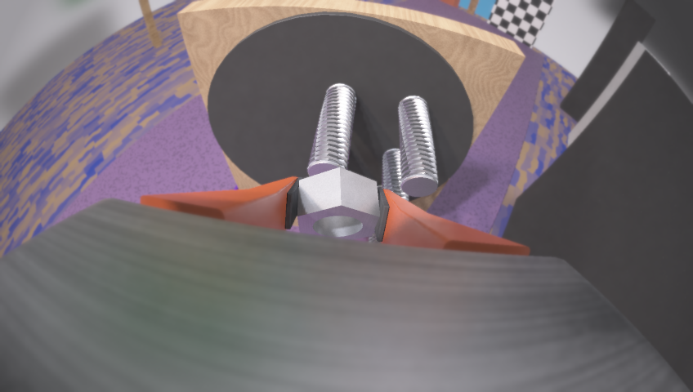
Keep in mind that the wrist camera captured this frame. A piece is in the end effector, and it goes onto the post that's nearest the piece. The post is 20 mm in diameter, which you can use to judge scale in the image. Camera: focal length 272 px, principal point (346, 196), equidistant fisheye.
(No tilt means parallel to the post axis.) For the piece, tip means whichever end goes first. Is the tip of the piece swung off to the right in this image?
No.
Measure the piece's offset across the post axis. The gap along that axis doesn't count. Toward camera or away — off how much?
7.5 mm toward the camera.
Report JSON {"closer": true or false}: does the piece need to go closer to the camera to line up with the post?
{"closer": false}
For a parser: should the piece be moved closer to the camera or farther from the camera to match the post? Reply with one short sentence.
It should be moved farther from the camera.
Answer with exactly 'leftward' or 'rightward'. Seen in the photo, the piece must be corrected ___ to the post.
leftward
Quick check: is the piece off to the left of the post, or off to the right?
It's off to the right.
